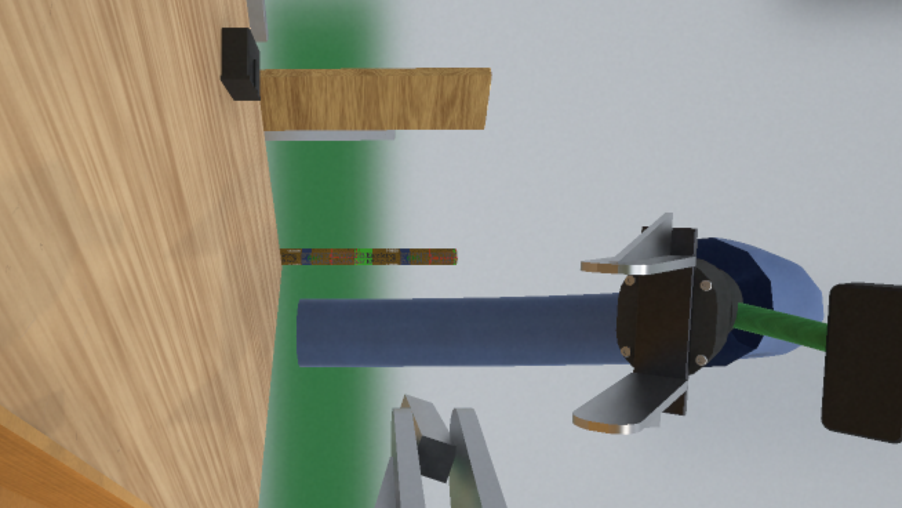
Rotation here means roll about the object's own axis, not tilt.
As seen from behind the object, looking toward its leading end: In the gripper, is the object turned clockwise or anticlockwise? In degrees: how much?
clockwise, 19 deg

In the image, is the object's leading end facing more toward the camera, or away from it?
away

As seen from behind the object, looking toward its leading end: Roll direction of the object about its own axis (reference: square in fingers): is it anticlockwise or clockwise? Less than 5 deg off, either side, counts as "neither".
clockwise

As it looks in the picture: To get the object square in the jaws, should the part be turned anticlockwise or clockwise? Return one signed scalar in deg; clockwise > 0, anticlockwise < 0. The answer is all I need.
-19

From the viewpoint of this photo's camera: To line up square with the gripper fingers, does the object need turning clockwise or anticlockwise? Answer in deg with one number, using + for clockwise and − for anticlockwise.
-19
